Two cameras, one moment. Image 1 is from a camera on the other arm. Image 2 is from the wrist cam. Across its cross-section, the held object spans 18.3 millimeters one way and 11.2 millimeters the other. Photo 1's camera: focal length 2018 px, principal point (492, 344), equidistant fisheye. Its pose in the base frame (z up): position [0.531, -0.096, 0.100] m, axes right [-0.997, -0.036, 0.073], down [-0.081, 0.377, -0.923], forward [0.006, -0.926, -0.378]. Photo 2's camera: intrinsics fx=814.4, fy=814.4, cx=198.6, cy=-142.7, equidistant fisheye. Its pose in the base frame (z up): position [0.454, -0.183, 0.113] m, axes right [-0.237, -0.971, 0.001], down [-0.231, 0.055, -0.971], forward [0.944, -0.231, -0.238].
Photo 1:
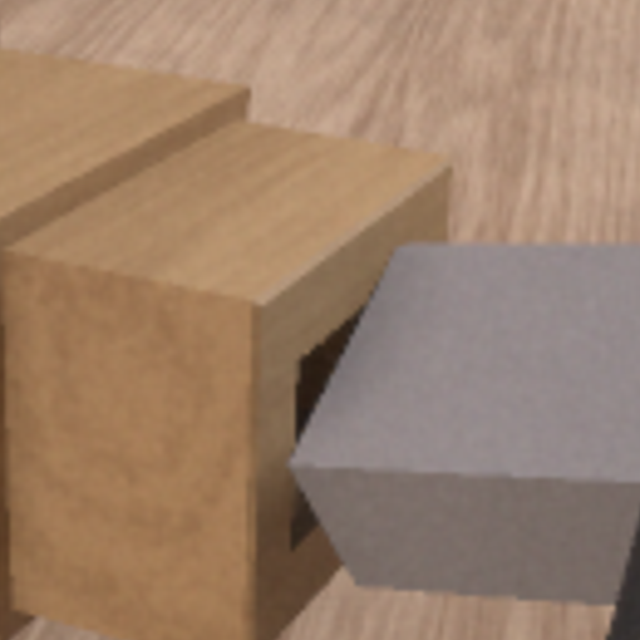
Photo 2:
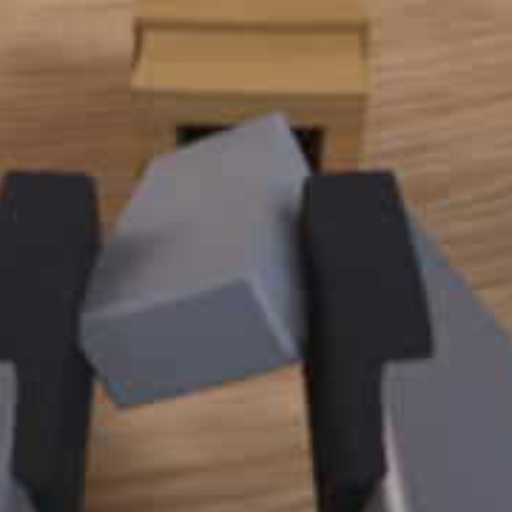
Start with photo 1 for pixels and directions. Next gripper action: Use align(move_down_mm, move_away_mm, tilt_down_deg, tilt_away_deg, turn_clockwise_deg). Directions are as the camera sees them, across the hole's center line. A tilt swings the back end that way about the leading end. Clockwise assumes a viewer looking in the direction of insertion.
align(-0.8, 1.8, 9, 10, 27)
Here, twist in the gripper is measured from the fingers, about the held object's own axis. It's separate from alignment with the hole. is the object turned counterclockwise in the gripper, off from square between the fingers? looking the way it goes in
yes
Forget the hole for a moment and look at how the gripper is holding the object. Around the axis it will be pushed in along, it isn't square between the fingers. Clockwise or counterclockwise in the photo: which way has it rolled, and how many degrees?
counterclockwise, 25 degrees
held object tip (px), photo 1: (366, 413)
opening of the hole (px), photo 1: (358, 398)
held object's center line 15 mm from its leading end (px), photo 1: (591, 420)
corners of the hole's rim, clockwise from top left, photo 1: (297, 360), (420, 258), (409, 431), (290, 553)
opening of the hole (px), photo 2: (248, 164)
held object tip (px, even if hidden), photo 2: (234, 168)
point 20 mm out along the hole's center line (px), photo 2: (247, 262)
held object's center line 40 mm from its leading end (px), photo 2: (182, 338)
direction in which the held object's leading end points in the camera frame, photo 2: [0.15, -0.02, 0.99]
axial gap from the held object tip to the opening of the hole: 1.3 mm
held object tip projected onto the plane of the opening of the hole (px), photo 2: (234, 163)
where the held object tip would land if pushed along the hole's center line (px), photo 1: (346, 408)
